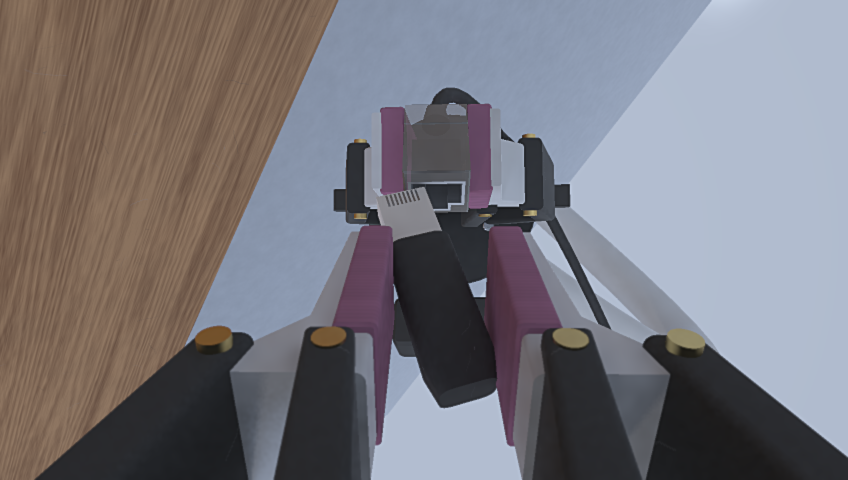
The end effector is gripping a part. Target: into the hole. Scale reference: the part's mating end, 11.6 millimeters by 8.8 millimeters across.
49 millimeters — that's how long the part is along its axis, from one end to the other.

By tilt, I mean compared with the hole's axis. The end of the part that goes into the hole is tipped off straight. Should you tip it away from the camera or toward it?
toward
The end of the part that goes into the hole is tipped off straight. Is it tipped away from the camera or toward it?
away
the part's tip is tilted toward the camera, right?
no
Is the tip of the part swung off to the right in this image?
No.
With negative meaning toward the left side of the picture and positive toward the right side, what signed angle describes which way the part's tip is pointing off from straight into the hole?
-16.5°
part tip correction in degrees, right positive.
16.5
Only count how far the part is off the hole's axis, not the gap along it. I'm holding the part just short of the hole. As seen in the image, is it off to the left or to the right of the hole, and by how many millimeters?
To the left, 9 mm
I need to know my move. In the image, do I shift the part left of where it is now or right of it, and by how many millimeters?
Right of it, 9 mm
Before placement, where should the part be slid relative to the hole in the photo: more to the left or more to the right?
It should be slid more to the right.
